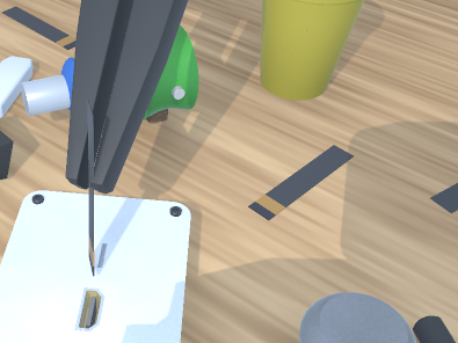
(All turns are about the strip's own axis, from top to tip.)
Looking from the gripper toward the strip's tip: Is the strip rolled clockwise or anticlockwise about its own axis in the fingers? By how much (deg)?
Anticlockwise, 29 deg
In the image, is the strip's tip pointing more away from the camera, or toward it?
Away
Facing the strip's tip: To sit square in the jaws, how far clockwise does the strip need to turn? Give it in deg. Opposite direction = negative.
-29
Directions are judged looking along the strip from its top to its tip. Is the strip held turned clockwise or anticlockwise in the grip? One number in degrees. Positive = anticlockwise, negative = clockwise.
29
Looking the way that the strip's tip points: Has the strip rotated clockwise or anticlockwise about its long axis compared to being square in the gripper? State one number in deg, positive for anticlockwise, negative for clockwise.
29
